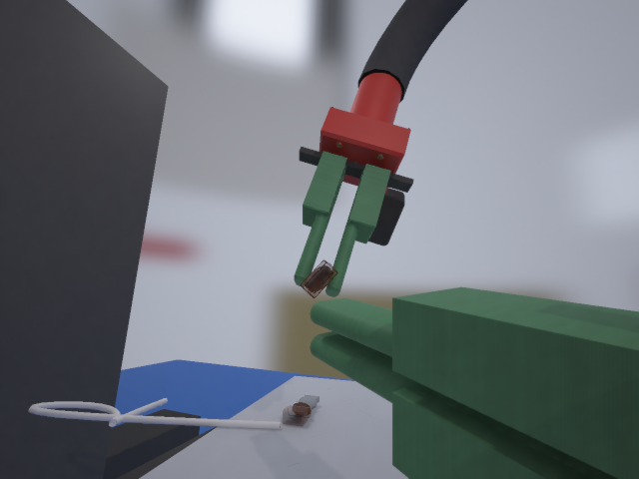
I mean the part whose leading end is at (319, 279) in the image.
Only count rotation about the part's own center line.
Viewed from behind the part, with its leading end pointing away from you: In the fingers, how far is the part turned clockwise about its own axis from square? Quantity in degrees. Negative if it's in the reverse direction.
-26
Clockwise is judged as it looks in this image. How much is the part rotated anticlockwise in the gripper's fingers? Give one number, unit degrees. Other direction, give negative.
-26
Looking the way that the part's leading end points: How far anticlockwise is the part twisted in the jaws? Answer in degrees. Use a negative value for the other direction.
26
